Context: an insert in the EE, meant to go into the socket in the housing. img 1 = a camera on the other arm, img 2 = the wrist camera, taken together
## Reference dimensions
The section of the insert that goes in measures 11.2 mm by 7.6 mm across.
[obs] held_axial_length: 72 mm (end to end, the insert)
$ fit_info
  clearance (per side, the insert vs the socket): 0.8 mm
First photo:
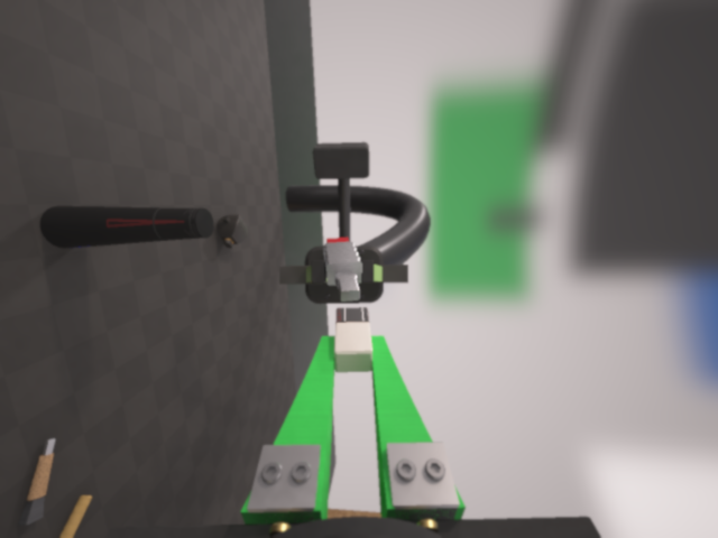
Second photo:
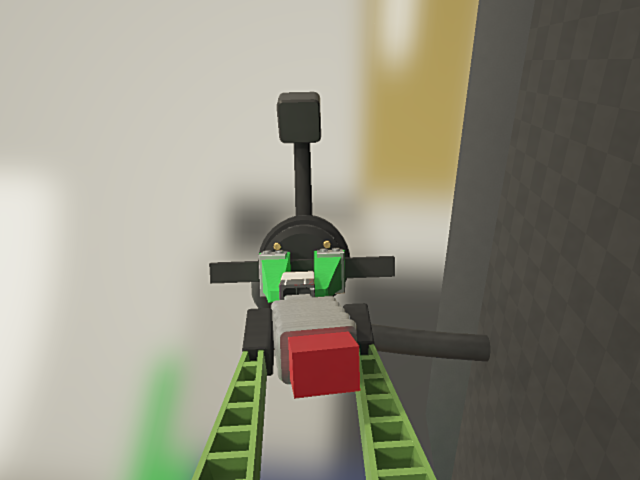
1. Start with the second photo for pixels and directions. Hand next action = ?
Tilt the insert's tail end 7° left, pivoting on its tip. Shift the insert 1 mm left and 2 mm toward the bottom of the picture. Then guide it straight in.
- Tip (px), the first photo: [350, 295]
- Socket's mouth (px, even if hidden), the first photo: [352, 316]
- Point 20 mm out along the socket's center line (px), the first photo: [351, 295]
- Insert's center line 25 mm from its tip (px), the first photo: [344, 274]
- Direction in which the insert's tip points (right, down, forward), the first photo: [0.16, 0.48, -0.86]
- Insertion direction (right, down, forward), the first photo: [0.04, 0.49, -0.87]
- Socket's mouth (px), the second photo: [297, 297]
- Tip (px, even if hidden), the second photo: [297, 303]
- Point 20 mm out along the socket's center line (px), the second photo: [295, 308]
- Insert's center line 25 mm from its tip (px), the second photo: [304, 319]
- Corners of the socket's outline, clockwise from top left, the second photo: [282, 288], [310, 287], [311, 306], [283, 307]
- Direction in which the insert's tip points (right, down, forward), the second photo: [-0.18, -0.09, 0.98]
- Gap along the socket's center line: 18 mm
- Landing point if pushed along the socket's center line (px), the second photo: [298, 294]
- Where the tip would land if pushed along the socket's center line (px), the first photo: [350, 314]
